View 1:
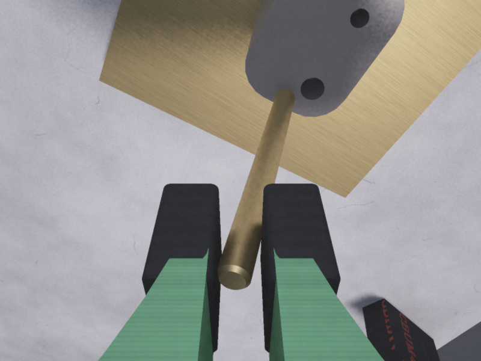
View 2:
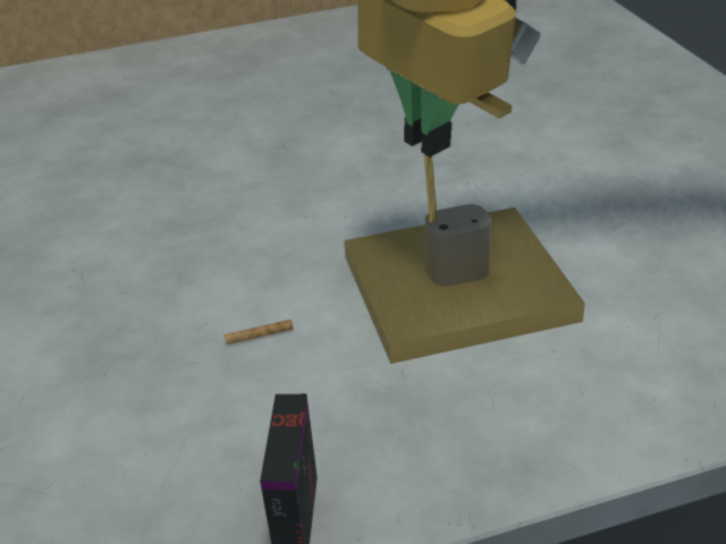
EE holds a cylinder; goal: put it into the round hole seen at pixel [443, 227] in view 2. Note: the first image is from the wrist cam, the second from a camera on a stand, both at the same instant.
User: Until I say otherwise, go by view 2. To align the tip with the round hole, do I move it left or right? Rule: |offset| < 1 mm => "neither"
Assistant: Right
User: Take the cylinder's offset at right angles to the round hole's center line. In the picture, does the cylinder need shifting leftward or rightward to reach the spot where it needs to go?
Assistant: It needs shifting rightward.
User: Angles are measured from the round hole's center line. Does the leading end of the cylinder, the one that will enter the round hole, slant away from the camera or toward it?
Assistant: toward
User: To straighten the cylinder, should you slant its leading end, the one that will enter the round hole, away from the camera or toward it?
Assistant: away
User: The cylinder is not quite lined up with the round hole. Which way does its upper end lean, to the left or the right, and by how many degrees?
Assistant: To the left, 4°
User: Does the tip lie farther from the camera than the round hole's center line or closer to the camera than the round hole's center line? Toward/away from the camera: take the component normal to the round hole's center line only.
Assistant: Farther
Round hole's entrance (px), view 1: (312, 88)
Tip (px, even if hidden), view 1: (285, 96)
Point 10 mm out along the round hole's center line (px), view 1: (313, 103)
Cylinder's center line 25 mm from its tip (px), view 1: (273, 137)
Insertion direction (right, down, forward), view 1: [0.10, -0.61, 0.79]
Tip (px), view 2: (433, 221)
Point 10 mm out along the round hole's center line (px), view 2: (443, 215)
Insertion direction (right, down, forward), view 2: [0.06, 0.79, 0.61]
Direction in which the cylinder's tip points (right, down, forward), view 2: [0.12, 0.84, 0.53]
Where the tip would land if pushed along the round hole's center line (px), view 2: (433, 223)
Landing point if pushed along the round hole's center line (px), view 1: (285, 94)
